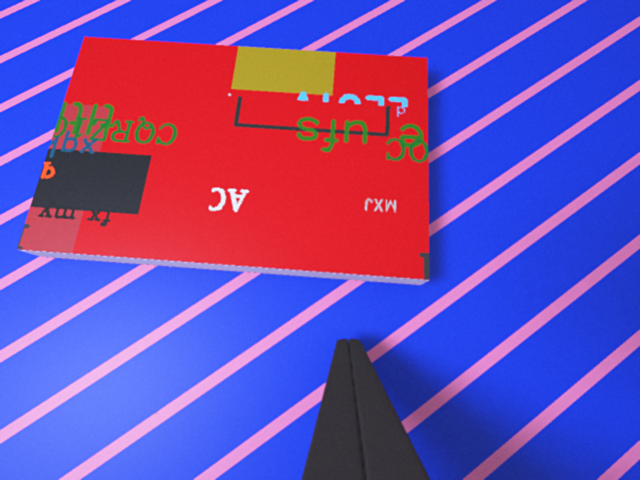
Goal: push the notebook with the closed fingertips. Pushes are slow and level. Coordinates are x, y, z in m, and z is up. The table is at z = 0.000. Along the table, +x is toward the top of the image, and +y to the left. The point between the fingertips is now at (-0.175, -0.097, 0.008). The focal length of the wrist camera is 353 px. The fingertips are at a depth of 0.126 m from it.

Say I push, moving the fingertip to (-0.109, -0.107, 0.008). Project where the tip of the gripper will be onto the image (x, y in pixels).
(367, 176)

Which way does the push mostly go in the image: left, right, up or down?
up

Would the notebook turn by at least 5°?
Yes.
